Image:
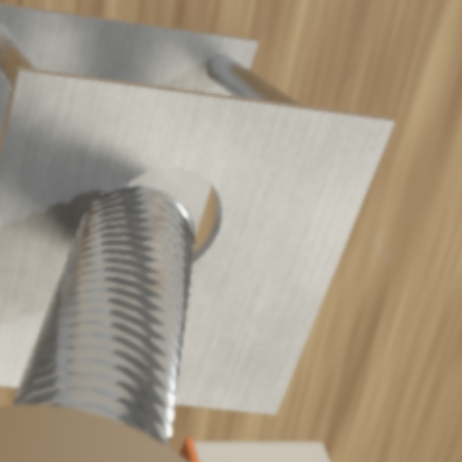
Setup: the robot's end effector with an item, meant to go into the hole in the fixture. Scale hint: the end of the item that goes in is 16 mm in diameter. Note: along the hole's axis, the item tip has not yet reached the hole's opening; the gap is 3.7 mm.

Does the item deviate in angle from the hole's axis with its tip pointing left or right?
right

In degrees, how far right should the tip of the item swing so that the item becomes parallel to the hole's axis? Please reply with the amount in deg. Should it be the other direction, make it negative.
-21.6

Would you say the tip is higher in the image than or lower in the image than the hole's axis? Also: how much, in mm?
0 mm

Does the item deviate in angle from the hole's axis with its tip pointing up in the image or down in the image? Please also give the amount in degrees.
1.2 deg up
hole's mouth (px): (163, 222)
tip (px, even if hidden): (136, 235)
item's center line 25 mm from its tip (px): (115, 320)
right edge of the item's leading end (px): (190, 243)
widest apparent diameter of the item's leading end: 107 px
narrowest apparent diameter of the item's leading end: 94 px
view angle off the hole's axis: 30.0 deg
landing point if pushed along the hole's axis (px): (128, 224)
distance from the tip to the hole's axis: 5 mm
